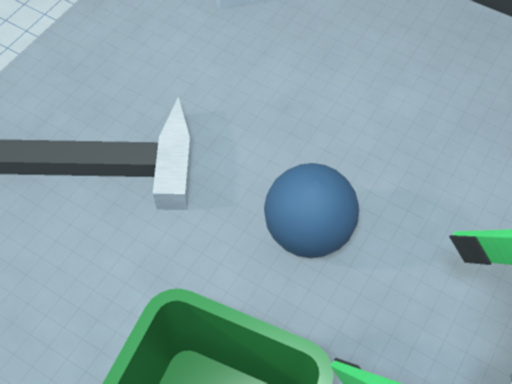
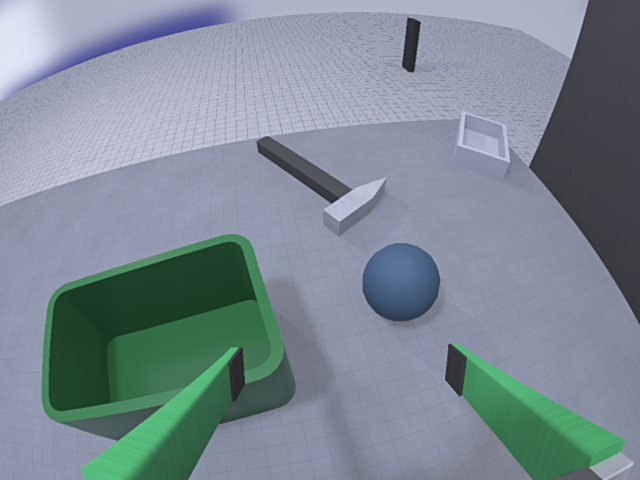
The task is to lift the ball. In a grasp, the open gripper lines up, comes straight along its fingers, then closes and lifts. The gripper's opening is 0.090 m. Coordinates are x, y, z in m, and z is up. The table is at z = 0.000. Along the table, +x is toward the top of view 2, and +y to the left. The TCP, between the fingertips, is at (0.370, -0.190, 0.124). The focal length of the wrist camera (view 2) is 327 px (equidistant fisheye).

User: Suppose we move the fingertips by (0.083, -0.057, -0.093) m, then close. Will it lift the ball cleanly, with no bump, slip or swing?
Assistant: Yes

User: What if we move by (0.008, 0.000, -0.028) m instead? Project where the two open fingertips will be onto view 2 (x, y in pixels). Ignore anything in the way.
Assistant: (257, 366) and (427, 363)

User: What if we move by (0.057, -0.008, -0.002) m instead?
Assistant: (271, 263) and (437, 262)

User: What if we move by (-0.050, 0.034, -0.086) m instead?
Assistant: (218, 468) and (358, 475)

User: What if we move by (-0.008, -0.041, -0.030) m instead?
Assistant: (335, 398) and (496, 384)

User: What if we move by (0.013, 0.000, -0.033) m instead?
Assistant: (259, 361) and (423, 359)

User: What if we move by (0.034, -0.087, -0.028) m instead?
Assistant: (415, 320) and (541, 310)

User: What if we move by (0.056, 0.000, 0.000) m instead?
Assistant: (256, 263) and (426, 262)
